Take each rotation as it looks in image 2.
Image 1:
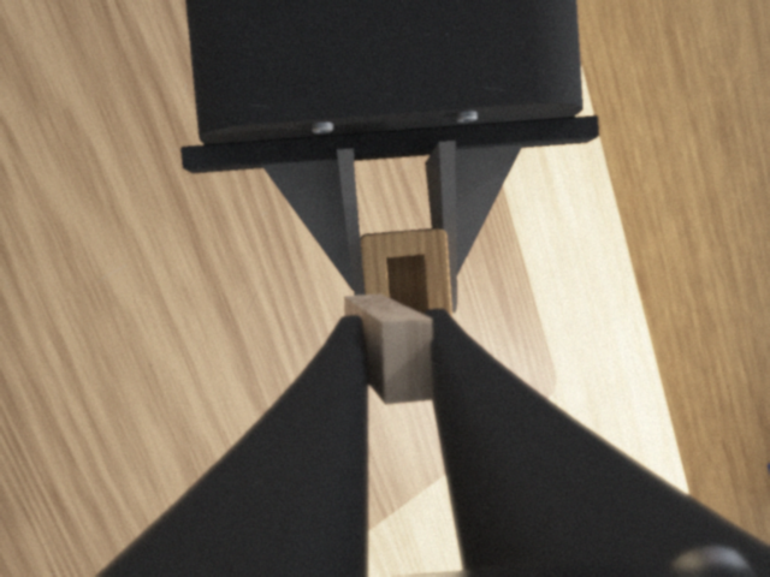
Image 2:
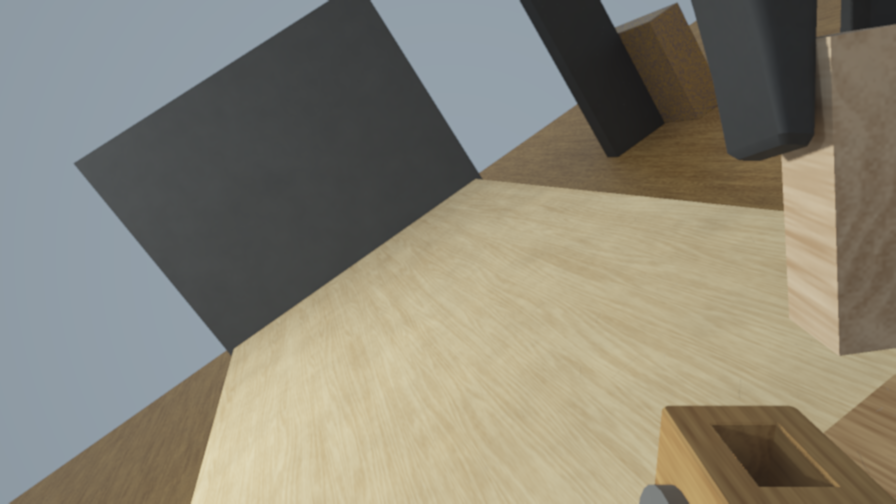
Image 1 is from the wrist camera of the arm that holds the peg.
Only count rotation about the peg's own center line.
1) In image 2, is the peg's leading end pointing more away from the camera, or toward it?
away

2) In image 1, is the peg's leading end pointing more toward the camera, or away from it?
away

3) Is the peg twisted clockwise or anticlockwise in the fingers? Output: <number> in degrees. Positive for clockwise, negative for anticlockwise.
3
